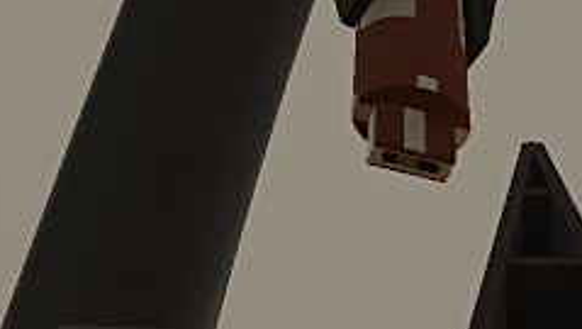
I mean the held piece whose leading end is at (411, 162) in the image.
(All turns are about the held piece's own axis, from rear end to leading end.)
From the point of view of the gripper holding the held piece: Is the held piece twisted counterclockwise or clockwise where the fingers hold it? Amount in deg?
clockwise, 14°
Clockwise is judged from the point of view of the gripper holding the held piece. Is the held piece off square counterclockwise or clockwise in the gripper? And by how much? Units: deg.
clockwise, 14°
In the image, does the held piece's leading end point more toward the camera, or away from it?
toward
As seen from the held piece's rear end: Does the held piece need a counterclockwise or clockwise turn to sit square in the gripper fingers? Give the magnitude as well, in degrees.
counterclockwise, 14°
